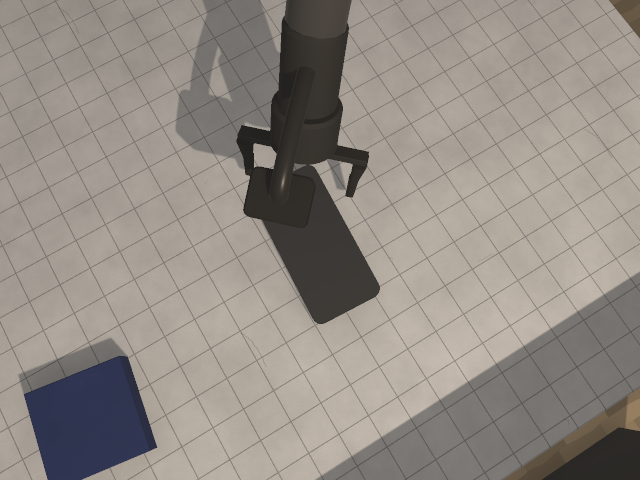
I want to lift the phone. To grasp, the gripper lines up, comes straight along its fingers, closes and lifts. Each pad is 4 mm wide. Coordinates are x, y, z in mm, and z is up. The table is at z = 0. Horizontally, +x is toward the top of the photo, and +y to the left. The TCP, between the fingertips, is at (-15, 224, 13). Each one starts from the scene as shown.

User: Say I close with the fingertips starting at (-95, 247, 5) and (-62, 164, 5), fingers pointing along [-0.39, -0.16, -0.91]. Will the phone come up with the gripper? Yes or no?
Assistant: Yes

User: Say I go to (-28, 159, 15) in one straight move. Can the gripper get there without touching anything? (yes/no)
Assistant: yes
